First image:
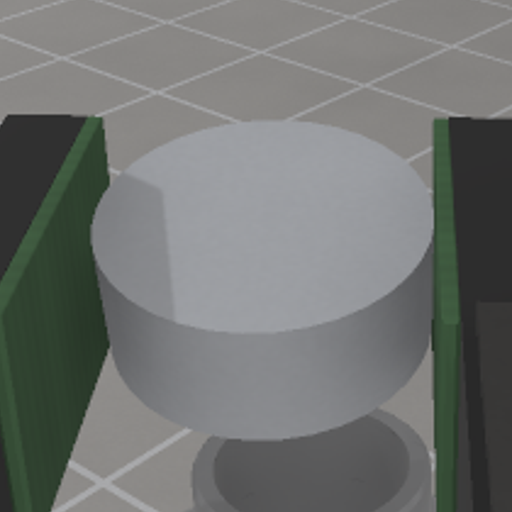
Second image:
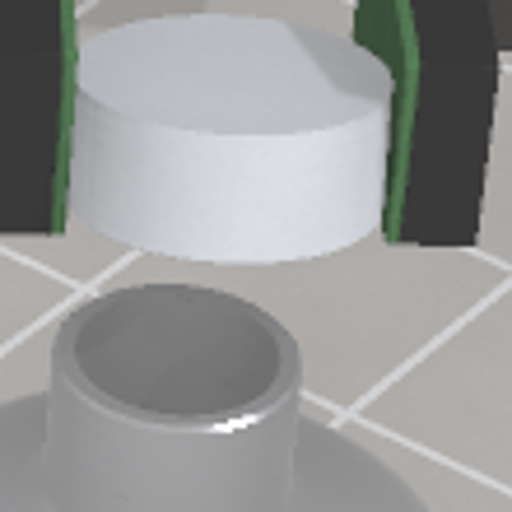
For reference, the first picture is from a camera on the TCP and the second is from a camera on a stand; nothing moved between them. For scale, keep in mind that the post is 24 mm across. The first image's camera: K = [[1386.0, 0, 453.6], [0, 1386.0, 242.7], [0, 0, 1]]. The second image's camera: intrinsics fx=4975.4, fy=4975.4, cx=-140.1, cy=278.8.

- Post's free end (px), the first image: [312, 463]
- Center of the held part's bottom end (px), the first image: [273, 323]
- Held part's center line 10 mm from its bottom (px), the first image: [266, 241]
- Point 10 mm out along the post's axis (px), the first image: [308, 380]
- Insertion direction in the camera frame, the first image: [-0.02, 0.88, 0.48]
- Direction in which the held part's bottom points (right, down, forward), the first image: [-0.03, 0.77, 0.64]
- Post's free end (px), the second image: [177, 353]
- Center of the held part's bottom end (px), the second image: [222, 200]
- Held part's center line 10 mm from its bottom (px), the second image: [229, 101]
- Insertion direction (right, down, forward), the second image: [-0.04, 0.82, 0.58]
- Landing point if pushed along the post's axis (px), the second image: [208, 348]
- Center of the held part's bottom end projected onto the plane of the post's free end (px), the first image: [280, 469]
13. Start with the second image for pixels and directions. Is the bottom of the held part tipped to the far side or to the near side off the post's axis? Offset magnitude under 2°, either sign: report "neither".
Near side
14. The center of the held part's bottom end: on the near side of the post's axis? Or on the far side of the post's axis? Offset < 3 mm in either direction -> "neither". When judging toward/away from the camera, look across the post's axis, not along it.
neither
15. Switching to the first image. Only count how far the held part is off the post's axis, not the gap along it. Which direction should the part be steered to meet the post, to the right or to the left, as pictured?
It should be steered to the right.
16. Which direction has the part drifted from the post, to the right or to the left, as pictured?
It has drifted to the left.
